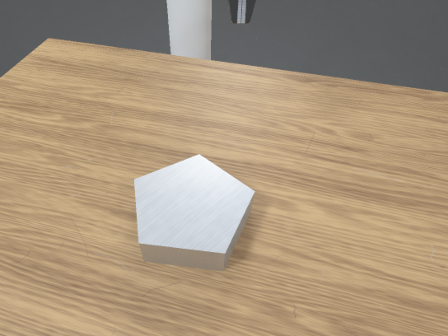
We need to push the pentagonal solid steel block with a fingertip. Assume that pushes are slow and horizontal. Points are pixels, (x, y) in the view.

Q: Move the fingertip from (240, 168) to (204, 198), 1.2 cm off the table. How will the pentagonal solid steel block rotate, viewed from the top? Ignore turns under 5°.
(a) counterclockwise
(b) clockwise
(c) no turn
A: c
